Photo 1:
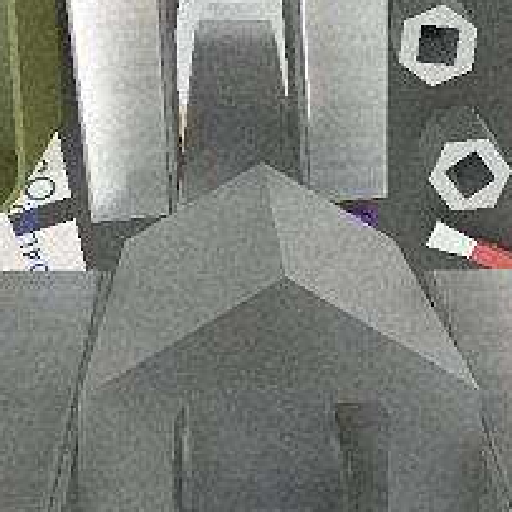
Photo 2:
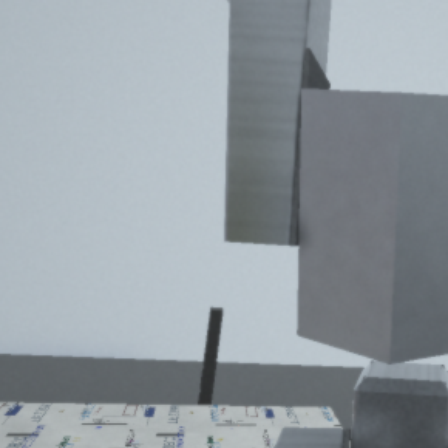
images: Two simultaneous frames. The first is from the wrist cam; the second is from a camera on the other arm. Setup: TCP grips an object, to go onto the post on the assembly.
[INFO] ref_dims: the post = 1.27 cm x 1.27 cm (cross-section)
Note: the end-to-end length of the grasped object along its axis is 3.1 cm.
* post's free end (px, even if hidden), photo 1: [240, 274]
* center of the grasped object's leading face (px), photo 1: [259, 317]
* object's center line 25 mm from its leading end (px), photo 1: [275, 462]
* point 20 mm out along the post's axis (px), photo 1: [244, 414]
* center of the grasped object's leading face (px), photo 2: [396, 322]
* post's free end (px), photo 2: [406, 370]
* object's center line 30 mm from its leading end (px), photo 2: [406, 101]
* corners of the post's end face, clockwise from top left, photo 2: [370, 359], [443, 364], [446, 382], [363, 377]
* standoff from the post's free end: 6 mm
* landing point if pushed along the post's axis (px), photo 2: [394, 368]
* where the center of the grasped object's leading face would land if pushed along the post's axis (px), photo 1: [256, 280]
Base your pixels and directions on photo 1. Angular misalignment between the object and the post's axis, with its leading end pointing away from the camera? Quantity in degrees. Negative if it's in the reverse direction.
12
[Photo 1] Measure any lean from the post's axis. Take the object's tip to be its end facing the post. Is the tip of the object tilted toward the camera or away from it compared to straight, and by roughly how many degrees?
Away from the camera, 12°
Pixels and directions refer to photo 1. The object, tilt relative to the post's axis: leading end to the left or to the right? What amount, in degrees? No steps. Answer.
left, 1°
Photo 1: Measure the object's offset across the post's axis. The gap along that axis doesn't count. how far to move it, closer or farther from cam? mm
closer, 1 mm
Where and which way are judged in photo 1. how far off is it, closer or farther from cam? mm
farther, 1 mm
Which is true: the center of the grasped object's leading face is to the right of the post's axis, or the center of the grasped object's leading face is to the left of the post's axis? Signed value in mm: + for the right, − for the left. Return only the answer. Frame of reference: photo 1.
2
